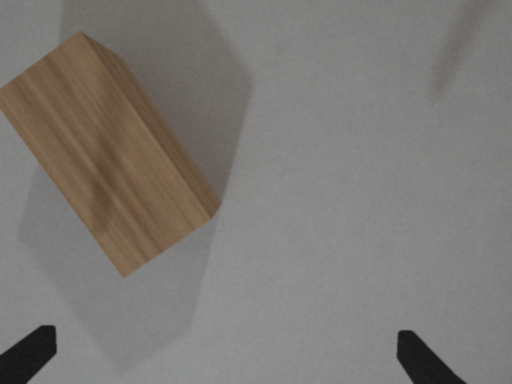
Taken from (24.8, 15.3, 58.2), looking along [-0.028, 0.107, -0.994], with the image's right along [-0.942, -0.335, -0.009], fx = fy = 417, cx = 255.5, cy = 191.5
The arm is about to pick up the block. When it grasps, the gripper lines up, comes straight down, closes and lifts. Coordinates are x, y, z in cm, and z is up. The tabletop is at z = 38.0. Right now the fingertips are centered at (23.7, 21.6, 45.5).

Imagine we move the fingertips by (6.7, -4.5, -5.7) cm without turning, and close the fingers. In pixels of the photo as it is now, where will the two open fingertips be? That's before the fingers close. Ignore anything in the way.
(3, 140) and (250, 142)

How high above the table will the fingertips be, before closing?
1.8 cm

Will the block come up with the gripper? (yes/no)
yes

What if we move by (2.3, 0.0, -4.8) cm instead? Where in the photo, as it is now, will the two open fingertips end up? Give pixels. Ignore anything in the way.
(60, 272) and (311, 275)

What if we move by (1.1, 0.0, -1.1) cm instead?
(42, 315) and (356, 319)

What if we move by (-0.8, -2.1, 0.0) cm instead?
(100, 288) and (445, 293)

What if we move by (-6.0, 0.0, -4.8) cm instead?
(239, 333) and (488, 337)

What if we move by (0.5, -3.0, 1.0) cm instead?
(53, 258) and (432, 263)

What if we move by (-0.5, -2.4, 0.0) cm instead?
(94, 276) and (441, 281)
